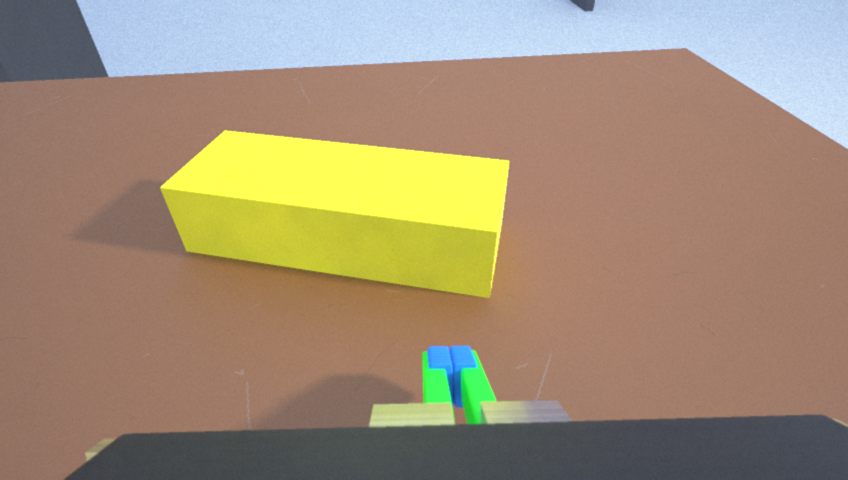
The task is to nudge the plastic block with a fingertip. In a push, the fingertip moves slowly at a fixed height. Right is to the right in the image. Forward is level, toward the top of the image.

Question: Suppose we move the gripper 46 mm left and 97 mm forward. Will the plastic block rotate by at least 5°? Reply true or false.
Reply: true

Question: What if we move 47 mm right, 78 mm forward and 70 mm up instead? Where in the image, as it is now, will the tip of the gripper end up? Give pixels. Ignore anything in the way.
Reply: [580, 57]

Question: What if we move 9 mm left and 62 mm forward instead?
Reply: [422, 241]
